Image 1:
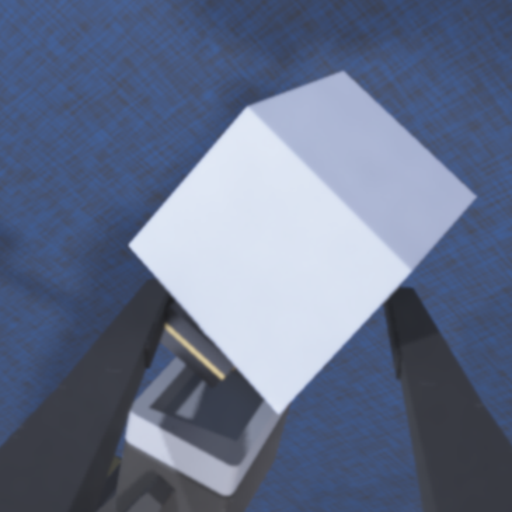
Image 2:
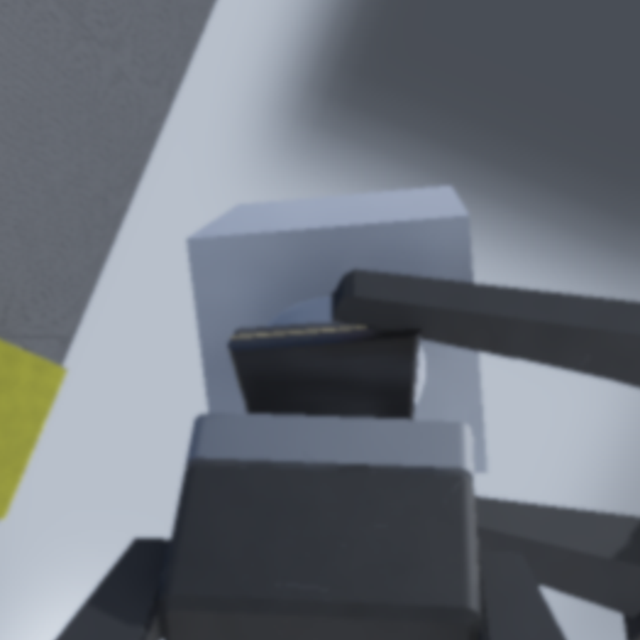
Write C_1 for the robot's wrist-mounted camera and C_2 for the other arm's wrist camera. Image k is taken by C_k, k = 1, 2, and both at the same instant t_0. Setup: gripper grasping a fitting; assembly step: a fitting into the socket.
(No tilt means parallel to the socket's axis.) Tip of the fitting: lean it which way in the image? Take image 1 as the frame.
Right
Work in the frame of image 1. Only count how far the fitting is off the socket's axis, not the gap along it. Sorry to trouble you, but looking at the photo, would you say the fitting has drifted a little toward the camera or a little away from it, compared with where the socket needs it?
away
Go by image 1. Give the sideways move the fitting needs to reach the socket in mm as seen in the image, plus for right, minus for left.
+5.1 mm
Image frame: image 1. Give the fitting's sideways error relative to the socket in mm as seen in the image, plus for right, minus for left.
-5.1 mm
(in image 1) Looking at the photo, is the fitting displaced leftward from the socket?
Yes
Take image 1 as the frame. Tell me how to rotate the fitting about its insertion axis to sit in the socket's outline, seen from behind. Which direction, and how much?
Counterclockwise, 7 degrees
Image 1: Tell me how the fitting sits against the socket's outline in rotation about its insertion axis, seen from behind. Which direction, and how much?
Clockwise, 7 degrees
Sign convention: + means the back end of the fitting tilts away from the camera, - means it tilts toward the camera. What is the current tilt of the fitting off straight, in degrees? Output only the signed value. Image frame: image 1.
-9
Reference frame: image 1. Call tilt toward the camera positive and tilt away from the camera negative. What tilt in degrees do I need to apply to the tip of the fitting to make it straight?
+9°
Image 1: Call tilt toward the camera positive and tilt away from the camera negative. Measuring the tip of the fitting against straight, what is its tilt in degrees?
-9°
